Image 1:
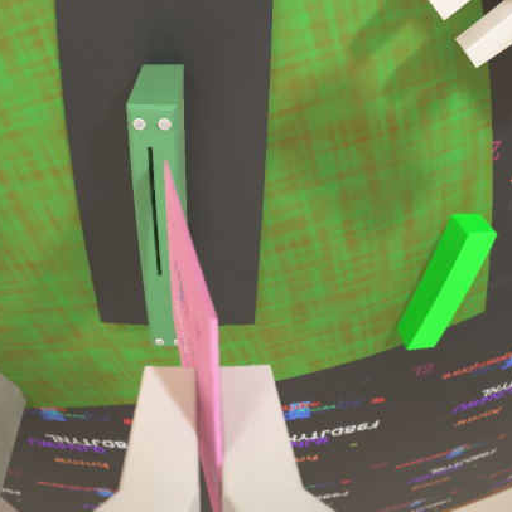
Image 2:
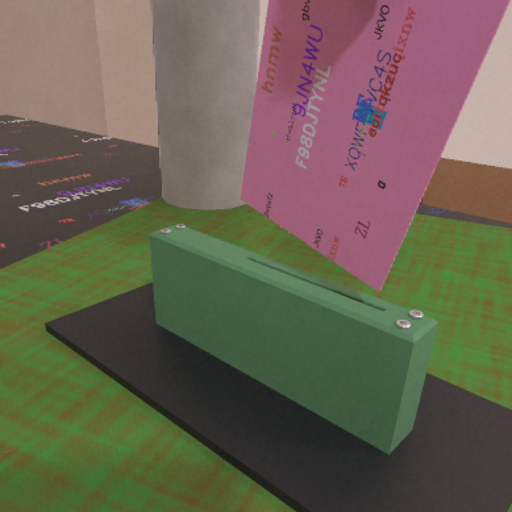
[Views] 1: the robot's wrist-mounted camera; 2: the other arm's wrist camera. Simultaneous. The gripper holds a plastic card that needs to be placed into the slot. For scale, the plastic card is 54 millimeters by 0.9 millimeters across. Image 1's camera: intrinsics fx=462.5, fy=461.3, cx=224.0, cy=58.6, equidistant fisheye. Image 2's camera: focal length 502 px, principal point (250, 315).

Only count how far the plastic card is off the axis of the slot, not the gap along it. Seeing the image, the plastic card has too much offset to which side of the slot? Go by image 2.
The left
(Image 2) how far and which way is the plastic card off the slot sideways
2 mm left
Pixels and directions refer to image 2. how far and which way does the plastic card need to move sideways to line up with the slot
2 mm right
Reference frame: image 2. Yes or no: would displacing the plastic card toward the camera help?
No
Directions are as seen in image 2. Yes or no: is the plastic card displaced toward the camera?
Yes
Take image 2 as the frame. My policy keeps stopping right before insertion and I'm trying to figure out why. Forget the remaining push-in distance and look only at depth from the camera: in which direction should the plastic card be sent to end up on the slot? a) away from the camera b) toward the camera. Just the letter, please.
a
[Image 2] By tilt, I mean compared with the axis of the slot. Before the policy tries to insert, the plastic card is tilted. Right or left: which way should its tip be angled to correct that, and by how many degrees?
Right, 8 degrees
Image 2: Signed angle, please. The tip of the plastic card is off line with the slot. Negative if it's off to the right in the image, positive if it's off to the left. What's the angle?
8°
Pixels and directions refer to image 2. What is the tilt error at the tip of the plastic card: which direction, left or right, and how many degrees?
Left, 8°
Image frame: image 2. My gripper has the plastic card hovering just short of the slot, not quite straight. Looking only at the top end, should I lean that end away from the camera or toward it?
Away from the camera.
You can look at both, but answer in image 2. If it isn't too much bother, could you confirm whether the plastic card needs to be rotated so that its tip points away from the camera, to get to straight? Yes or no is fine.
No
